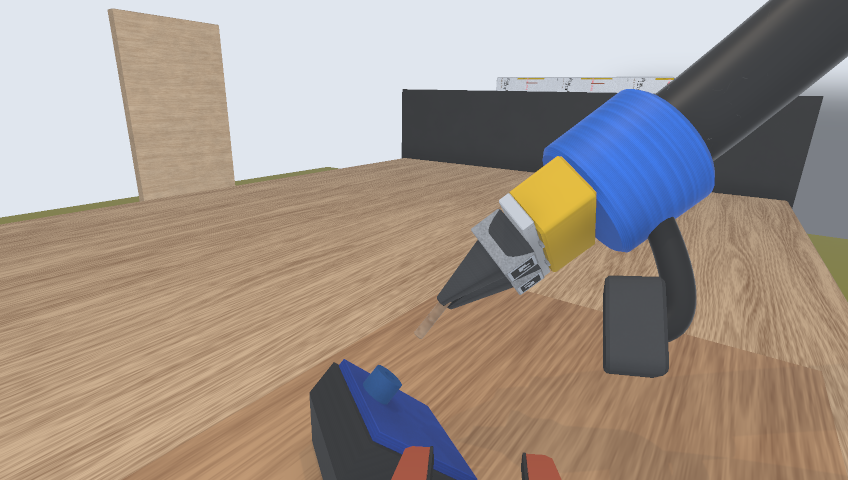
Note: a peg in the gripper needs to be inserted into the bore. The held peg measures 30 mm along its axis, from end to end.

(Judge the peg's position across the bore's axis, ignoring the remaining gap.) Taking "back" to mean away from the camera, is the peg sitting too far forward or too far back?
too far back

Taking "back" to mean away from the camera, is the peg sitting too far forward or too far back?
too far back

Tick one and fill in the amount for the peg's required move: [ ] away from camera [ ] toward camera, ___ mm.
Toward camera, 6.0 mm
